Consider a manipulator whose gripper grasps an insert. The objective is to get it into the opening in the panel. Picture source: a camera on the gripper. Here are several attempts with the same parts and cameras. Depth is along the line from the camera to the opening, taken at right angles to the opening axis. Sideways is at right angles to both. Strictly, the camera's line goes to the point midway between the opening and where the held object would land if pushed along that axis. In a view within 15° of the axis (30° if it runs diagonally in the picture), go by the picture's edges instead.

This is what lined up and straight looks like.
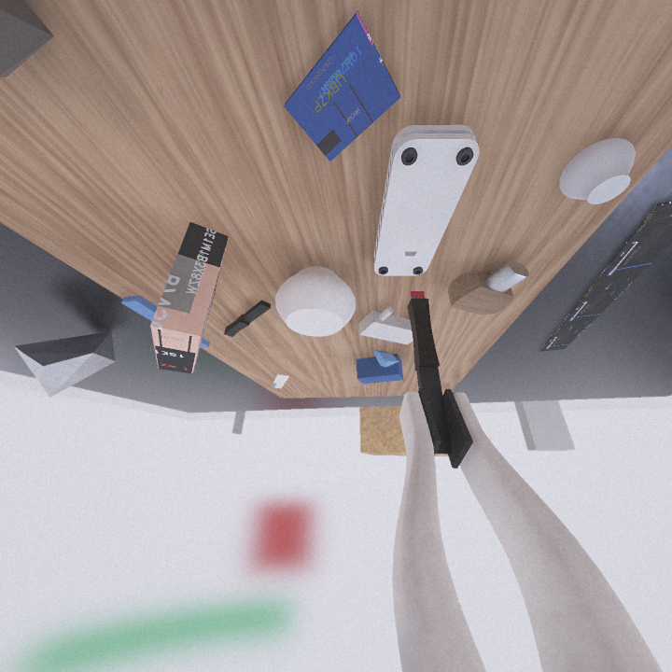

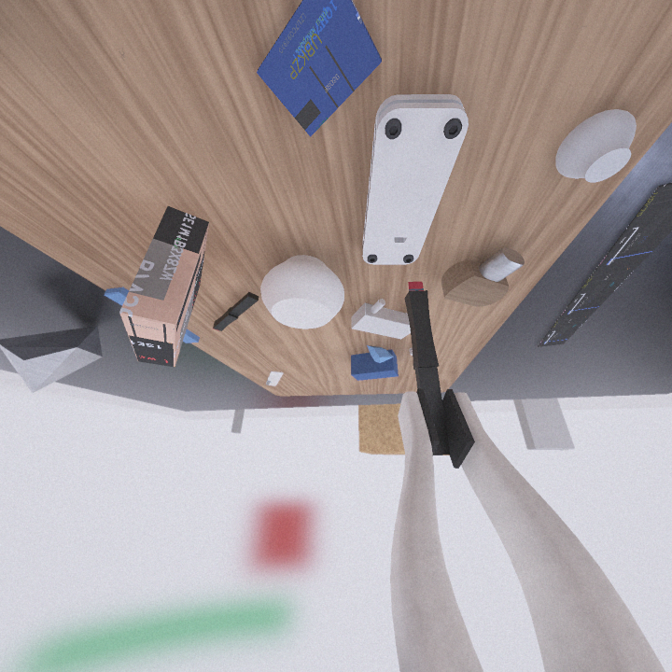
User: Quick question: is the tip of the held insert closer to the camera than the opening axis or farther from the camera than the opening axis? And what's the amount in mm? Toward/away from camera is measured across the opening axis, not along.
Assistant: 1 mm closer
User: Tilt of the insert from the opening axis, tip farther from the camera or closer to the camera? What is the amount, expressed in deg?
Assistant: 11.3 deg closer
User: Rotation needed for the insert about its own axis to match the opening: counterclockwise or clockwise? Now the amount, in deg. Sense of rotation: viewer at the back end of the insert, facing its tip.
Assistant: 0.0 deg
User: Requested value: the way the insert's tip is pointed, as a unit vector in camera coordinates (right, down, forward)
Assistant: [-0.05, -0.96, 0.26]
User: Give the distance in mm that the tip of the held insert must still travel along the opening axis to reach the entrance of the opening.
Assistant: 29 mm

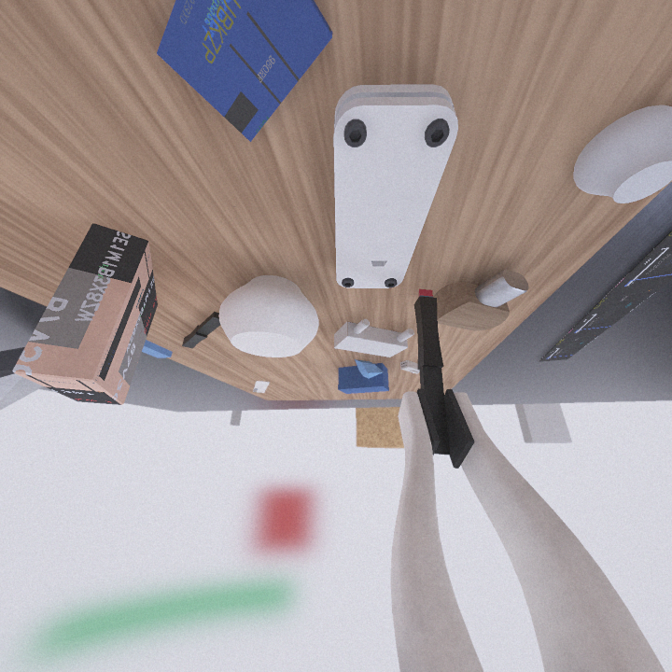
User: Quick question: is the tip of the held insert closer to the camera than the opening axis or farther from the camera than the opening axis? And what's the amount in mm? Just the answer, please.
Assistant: 25 mm farther
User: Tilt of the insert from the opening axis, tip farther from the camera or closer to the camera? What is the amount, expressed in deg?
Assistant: 1.1 deg farther
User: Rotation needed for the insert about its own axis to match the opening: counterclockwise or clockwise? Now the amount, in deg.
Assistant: 3.6 deg counterclockwise
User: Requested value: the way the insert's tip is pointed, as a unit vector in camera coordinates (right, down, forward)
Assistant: [0.07, -0.91, 0.41]
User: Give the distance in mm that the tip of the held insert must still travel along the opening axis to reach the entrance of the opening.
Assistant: 1 mm

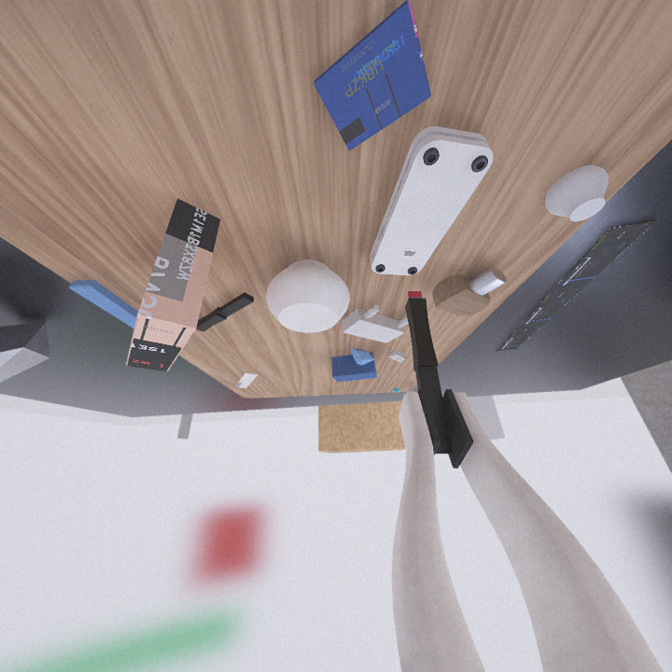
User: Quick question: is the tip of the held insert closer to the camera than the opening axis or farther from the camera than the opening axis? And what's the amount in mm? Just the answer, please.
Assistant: 4 mm closer
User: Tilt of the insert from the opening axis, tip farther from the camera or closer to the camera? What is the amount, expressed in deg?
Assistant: 1.0 deg farther
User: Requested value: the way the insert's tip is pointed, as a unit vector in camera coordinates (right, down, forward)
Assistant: [0.00, -0.90, 0.44]
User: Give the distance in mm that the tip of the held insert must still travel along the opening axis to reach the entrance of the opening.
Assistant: 29 mm
